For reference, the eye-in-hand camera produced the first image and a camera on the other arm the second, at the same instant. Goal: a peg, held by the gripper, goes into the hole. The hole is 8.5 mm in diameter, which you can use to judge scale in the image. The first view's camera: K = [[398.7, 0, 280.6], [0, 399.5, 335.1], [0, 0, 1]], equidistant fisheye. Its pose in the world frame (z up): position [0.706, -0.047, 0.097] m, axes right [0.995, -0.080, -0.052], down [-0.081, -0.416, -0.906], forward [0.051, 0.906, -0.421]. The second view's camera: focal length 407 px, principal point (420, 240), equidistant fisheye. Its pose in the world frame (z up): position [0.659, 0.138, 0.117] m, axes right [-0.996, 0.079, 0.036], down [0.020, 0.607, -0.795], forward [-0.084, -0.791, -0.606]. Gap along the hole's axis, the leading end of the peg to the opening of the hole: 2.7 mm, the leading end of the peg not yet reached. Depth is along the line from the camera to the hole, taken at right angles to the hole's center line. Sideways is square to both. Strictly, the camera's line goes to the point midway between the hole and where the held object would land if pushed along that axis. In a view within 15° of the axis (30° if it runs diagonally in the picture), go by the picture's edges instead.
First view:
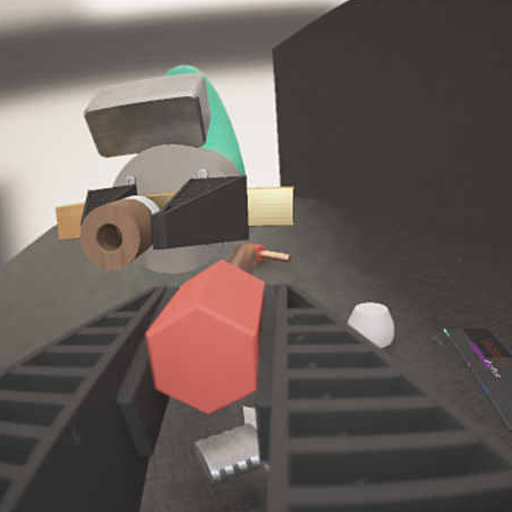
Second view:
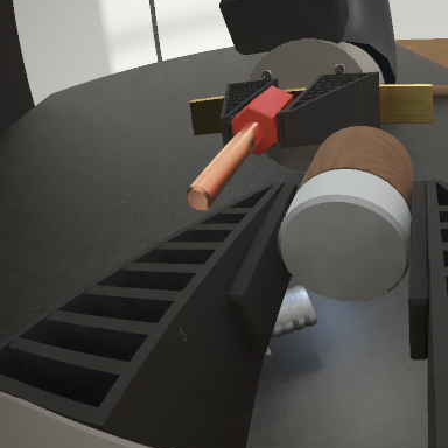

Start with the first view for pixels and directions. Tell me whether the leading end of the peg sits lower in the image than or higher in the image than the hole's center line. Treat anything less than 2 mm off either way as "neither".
Lower
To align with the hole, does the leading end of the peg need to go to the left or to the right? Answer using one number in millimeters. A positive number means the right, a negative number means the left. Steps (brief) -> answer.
Leading end at (244, 255), hole at (109, 238)
Gap along the axis ≈ 2.7 mm
Pushed straight in, it lands at (245, 253)
Its miss has a component of 136.1 px to the right
Scale that way ≈ 3.32 px/mm
Offset = 136.1 / 3.32 = 41.0 mm
Final answer: -41.0
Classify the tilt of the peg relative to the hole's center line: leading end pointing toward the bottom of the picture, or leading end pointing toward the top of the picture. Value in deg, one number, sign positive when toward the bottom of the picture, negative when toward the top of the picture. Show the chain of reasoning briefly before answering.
Leading end at (244, 255)
50 mm back along its center line: (216, 326)
If it were straight, that would be at (218, 330)
The difference has a component of 3.9 px toward the top of the picture
At about 5.72 px/mm, that's 3.9 / 5.72 = 0.7 mm
Its tail end leans asin(0.7 / 50) = 1° that way, so its leading end points toward the bottom of the picture
Final answer: 1
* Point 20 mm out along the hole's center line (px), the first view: (78, 254)
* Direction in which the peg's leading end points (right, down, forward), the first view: [0.00, -0.41, 0.91]
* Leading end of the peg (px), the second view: (197, 200)
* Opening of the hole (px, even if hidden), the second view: (362, 173)
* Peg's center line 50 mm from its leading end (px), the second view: (264, 120)
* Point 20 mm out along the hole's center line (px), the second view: (373, 134)
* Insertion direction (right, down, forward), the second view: [0.00, 0.60, -0.80]
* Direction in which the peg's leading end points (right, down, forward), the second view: [-0.01, 0.61, -0.79]
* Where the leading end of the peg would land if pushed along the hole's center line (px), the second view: (192, 206)
